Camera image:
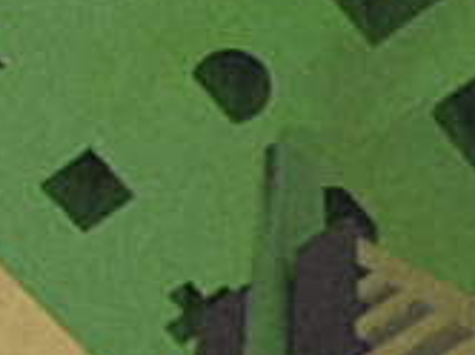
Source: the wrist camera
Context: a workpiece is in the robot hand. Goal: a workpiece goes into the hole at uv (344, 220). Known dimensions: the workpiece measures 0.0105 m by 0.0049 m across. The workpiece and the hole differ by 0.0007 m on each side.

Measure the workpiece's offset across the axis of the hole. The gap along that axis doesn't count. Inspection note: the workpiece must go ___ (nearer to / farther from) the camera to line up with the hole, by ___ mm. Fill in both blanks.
Farther from, 10.6 mm
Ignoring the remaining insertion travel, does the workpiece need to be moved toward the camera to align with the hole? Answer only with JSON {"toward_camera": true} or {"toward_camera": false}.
{"toward_camera": false}
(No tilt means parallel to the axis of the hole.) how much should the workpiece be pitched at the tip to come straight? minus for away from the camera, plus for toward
+3°
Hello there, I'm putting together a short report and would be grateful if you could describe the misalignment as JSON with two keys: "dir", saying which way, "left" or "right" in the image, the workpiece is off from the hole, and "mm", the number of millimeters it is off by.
{"dir": "left", "mm": 6.9}
